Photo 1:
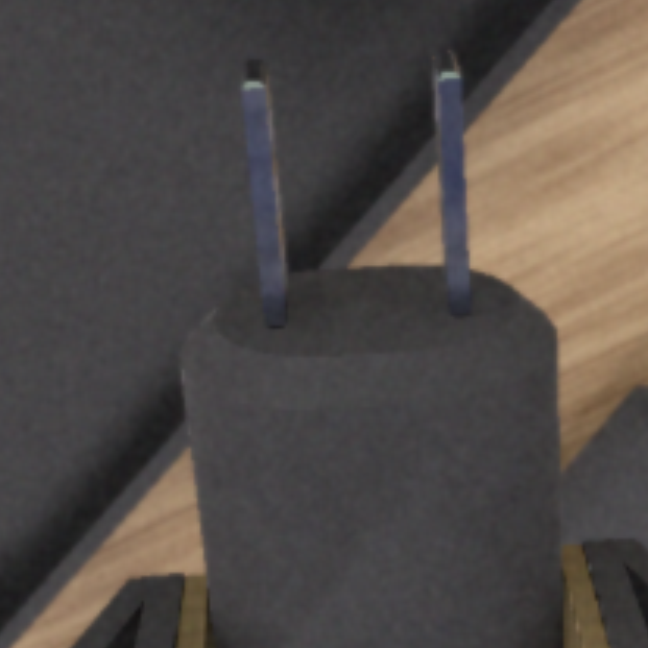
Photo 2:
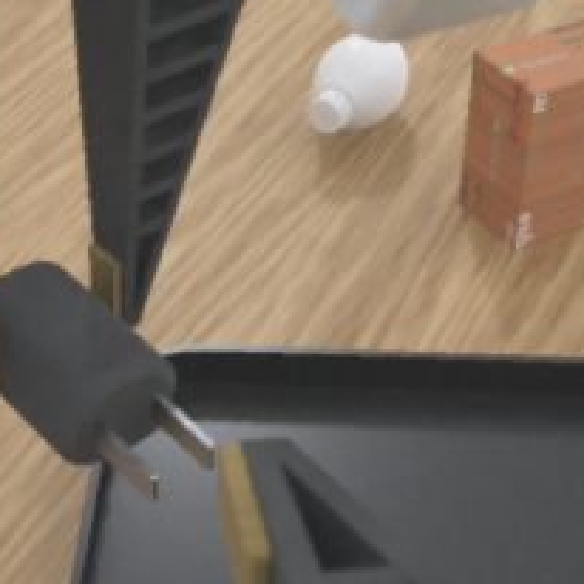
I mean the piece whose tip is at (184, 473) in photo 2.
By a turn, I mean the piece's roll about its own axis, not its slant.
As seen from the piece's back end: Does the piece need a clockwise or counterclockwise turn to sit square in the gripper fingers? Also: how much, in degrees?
0°
